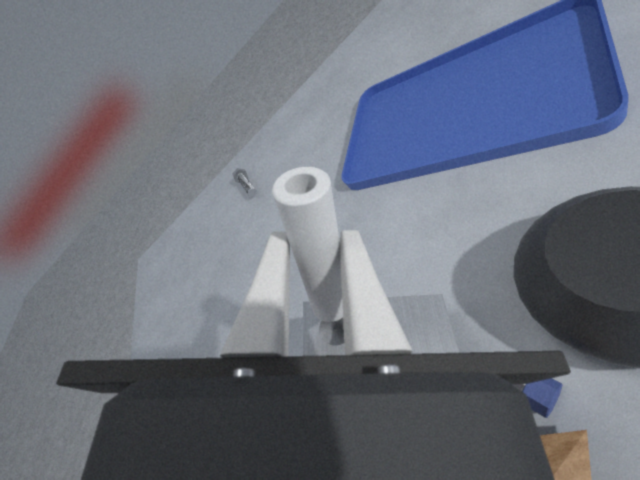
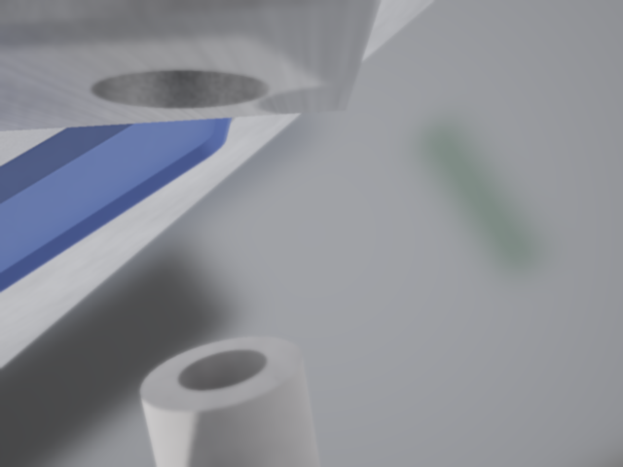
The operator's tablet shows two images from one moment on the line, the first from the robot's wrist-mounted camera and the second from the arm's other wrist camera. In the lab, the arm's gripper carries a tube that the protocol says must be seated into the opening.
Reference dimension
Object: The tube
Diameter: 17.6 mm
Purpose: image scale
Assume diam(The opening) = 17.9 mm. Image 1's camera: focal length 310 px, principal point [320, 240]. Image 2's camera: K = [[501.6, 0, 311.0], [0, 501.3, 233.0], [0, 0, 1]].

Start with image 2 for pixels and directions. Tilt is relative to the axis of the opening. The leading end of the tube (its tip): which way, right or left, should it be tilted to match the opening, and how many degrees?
Right, 6°
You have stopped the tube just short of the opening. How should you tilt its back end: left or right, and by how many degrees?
Left, 6°
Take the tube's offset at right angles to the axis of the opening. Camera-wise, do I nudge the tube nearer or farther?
nearer
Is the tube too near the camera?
No
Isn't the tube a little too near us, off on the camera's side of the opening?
No
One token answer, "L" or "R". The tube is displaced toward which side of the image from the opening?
R
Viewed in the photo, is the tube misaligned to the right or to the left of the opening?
Right
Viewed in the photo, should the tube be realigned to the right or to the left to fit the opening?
Left
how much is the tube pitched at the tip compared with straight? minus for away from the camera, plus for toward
+5°
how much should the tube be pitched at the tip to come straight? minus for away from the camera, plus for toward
-5°
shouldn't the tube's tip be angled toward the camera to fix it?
no
